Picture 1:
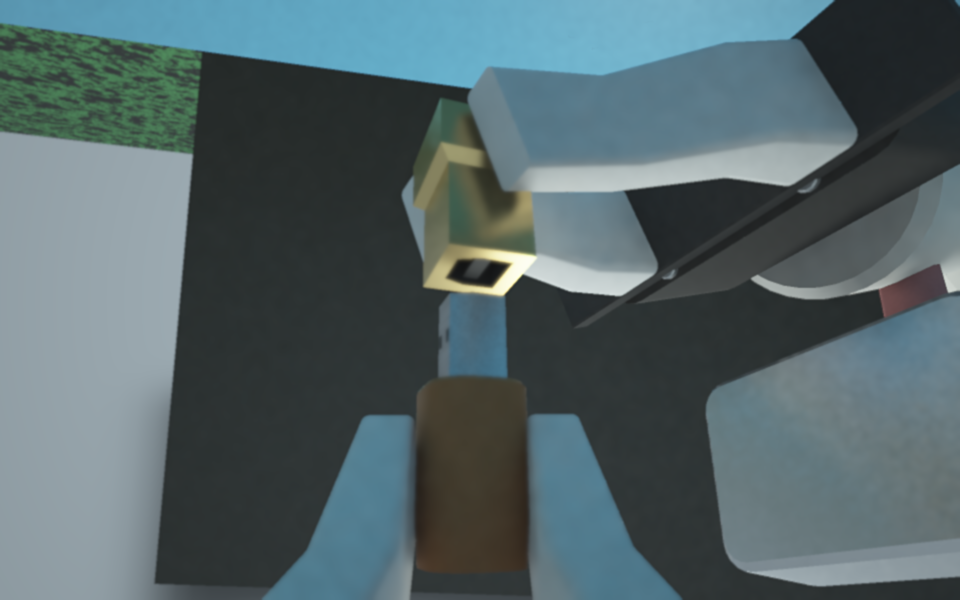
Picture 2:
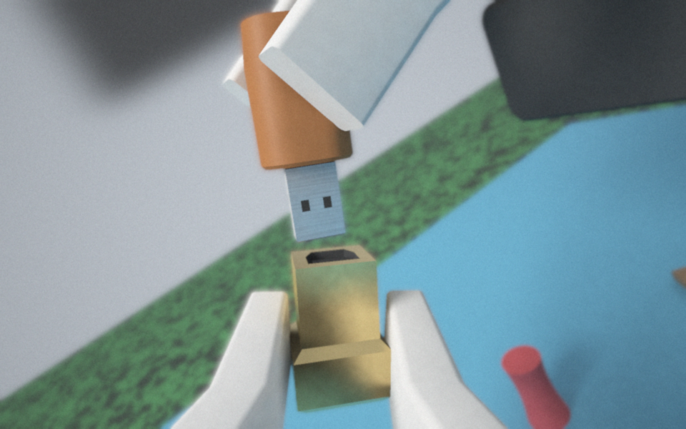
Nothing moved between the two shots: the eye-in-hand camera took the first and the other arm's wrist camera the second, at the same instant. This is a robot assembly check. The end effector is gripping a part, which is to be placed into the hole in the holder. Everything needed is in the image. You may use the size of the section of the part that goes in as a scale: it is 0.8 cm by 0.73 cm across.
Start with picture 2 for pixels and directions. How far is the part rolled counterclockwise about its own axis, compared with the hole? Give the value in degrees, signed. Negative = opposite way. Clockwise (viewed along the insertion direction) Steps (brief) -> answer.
Across its leading end, its midline runs from [294, 239] to [341, 230]
Matched to the hole, that would run from [294, 238] to [341, 230]
So it's rolled about 2° counterclockwise
Answer: 2

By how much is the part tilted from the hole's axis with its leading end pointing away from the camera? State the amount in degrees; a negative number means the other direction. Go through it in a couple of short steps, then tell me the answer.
Leading end at [318, 234]
20 mm back along its center line: [299, 113]
If it were straight, that would be at [309, 112]
The difference has a component of 0.2 px toward the camera
At about 0.59 px/mm, that's 0.2 / 0.59 = 0.3 mm
Its tail end leans asin(0.3 / 20) = 1° that way, so its leading end points away from the camera
Answer: 1
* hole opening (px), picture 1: [477, 272]
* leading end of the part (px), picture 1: [470, 301]
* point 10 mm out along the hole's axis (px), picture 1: [479, 340]
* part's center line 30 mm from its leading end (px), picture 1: [470, 534]
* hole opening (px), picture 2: [330, 255]
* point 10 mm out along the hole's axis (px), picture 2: [326, 196]
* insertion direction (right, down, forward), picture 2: [0.06, 0.99, 0.15]
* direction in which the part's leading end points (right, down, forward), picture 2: [0.14, 0.97, 0.18]
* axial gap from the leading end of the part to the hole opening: 3.7 mm
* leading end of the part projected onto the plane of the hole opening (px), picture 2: [319, 255]
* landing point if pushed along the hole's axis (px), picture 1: [469, 277]

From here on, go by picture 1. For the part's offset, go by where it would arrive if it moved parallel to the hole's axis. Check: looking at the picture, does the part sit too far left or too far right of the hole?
Too far left

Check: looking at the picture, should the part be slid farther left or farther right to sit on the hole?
Farther right
